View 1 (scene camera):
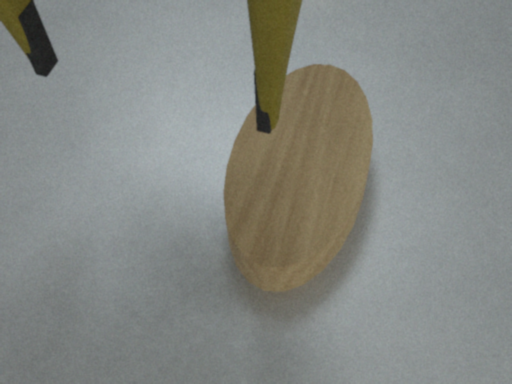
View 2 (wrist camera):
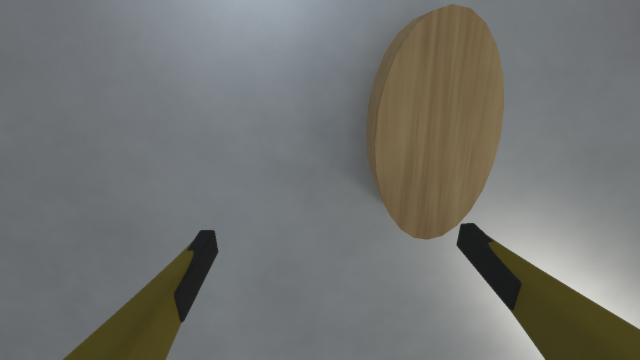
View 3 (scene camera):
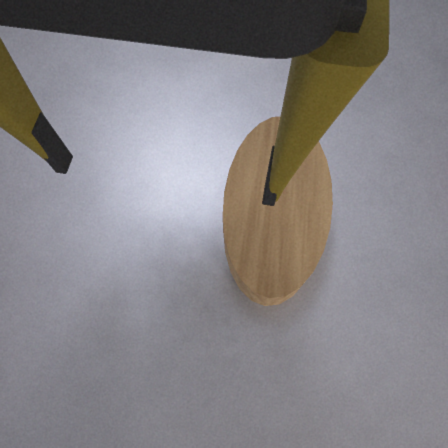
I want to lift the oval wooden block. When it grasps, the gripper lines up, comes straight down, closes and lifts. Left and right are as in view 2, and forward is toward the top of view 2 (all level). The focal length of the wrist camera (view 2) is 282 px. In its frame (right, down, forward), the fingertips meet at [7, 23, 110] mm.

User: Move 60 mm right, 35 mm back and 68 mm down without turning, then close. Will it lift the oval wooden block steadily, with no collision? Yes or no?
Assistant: No

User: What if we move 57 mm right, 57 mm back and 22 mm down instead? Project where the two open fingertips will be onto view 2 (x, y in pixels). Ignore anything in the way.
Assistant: [350, 306] and [521, 300]

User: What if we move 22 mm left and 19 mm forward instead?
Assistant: [147, 197] and [408, 191]
